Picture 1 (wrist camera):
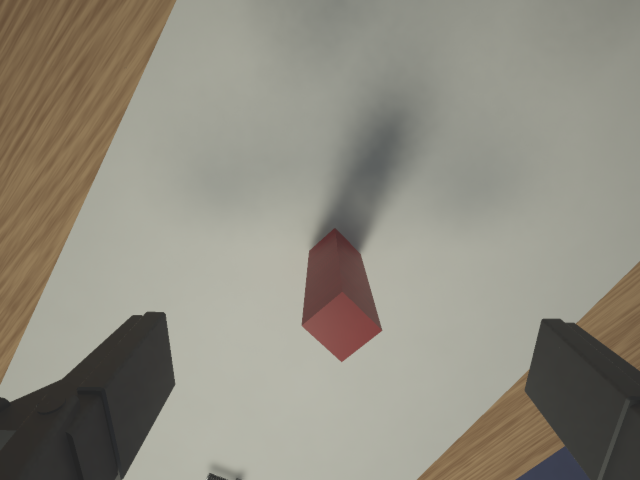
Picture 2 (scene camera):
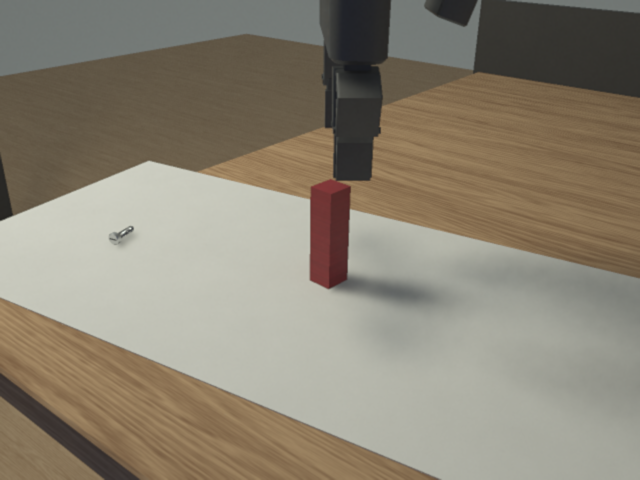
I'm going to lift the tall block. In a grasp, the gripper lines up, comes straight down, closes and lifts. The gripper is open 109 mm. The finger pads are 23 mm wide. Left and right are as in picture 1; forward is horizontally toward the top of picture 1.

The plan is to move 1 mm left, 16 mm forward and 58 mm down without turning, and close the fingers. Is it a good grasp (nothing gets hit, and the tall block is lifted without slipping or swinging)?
No.
